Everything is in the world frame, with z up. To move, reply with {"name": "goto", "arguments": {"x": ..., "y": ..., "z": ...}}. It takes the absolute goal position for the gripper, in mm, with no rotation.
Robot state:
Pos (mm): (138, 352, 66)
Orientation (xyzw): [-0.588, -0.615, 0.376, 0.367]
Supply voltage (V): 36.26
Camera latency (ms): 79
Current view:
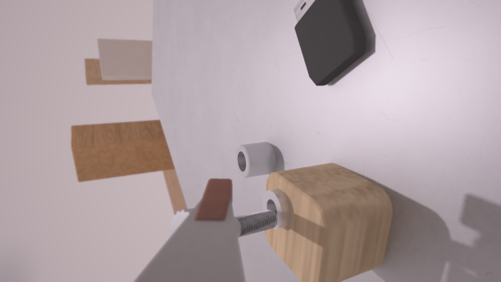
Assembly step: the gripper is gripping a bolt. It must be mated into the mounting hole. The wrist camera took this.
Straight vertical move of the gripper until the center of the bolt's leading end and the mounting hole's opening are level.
{"name": "goto", "arguments": {"x": 138, "y": 352, "z": 63}}
